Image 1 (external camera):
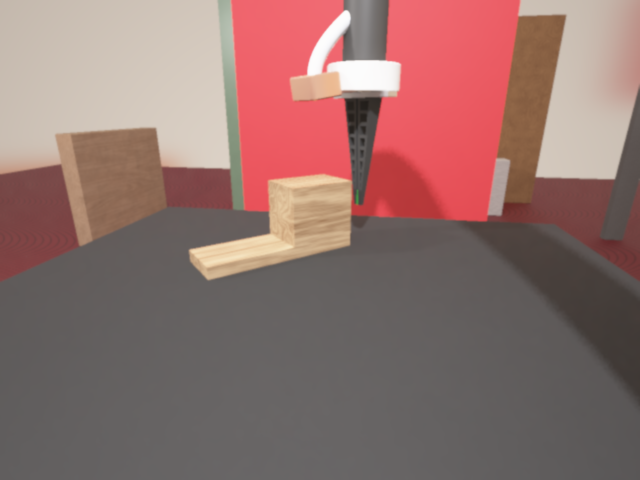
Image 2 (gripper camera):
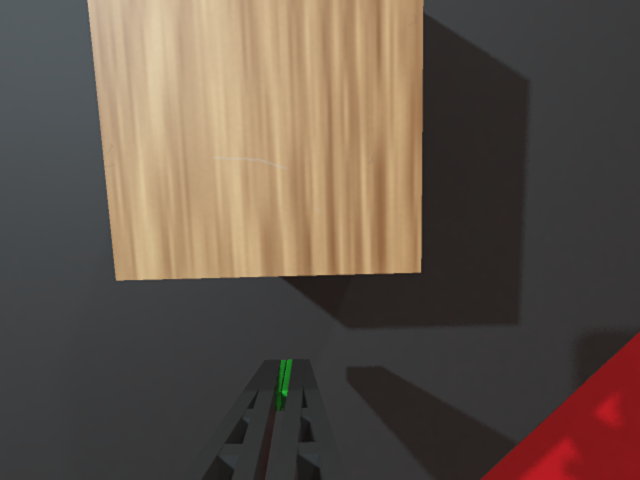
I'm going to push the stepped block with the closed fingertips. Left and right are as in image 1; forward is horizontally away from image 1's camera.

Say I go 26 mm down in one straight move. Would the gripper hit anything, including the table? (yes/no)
no
